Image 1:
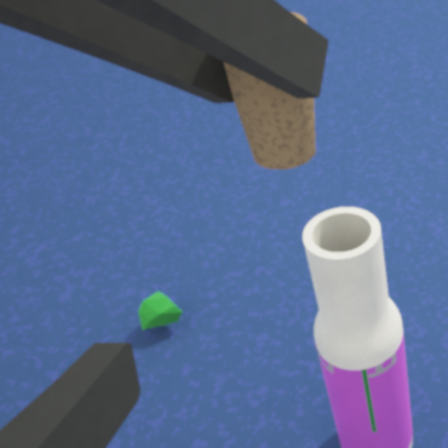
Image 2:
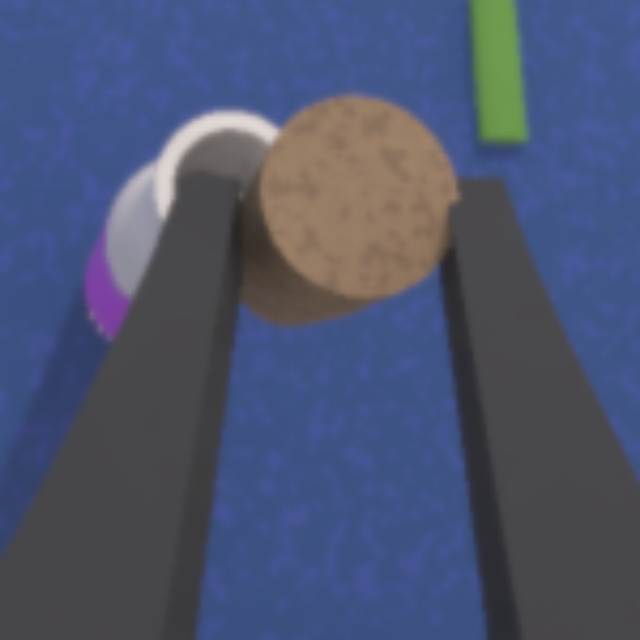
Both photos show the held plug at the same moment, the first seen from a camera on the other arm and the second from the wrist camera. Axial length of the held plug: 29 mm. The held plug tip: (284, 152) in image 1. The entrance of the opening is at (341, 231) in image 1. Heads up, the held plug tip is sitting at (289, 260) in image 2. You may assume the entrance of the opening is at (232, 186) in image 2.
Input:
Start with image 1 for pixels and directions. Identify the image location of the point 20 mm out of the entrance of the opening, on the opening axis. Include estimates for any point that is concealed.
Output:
(332, 174)

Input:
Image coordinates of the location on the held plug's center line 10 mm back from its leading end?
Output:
(277, 113)

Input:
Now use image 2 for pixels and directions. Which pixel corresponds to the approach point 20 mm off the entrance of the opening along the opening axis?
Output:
(259, 154)

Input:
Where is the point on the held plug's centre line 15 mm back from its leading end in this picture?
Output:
(322, 229)

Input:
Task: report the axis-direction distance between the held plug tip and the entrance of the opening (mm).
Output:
37.0

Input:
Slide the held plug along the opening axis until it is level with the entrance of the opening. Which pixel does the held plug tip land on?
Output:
(230, 299)

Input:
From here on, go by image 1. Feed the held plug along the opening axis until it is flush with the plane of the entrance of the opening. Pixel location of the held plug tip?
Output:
(311, 268)

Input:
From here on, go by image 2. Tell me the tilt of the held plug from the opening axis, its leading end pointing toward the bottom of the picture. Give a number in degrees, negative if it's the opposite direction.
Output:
+3

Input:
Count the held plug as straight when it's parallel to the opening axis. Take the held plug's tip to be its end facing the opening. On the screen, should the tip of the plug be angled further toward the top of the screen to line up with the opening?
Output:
Yes

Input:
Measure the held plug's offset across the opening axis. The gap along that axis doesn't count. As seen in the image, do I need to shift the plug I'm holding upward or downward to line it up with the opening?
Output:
upward

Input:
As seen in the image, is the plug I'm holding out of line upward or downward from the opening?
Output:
downward

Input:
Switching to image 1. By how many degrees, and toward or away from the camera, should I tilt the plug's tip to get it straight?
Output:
3 degrees, away from the camera.

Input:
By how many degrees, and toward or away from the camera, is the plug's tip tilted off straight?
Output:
3 degrees, toward the camera.

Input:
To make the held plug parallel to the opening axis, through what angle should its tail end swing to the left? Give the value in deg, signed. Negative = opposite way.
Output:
+2

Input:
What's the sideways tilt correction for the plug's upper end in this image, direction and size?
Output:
Left, 2°
